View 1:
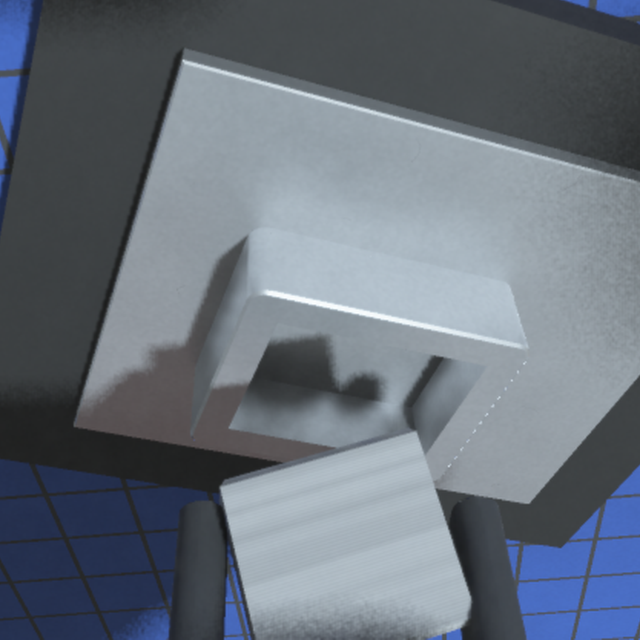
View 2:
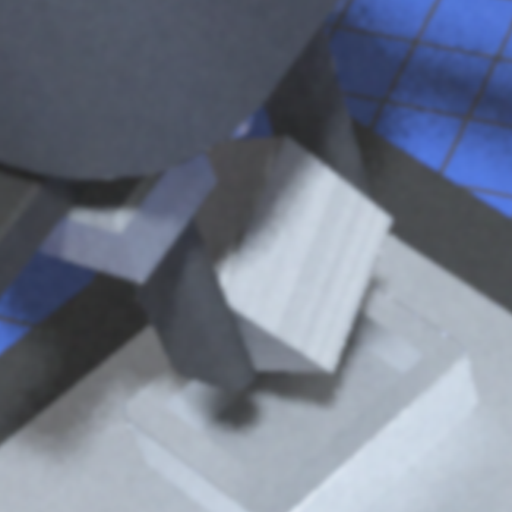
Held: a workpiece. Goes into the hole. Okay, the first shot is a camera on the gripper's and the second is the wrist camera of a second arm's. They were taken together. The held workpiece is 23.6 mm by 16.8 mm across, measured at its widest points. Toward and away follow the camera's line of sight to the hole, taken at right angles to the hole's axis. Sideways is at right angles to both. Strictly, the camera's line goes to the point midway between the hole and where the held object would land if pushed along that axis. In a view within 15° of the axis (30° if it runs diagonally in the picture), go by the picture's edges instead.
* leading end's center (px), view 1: [311, 462]
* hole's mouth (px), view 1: [354, 398]
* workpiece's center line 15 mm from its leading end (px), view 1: [347, 591]
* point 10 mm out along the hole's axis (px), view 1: [360, 461]
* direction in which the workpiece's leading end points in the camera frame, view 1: [-0.27, -0.88, 0.39]
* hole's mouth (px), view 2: [295, 379]
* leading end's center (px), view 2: [324, 297]
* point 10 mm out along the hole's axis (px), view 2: [280, 336]
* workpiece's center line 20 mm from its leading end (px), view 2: [216, 221]
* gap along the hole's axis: 12.7 mm
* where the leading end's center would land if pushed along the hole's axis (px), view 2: [341, 353]
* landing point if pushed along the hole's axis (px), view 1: [307, 380]
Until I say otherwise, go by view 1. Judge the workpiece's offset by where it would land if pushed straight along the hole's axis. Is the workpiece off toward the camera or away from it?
toward
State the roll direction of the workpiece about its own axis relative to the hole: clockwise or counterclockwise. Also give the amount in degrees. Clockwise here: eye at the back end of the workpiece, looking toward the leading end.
counterclockwise, 17.8°
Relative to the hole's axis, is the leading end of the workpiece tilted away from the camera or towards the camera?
towards
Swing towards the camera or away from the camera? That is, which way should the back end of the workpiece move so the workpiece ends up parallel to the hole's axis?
towards
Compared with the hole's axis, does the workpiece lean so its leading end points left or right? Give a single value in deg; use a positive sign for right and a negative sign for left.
-12.3
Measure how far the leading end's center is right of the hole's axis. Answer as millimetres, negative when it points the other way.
-6.2
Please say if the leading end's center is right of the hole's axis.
no
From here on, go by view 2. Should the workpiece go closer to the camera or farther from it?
Closer
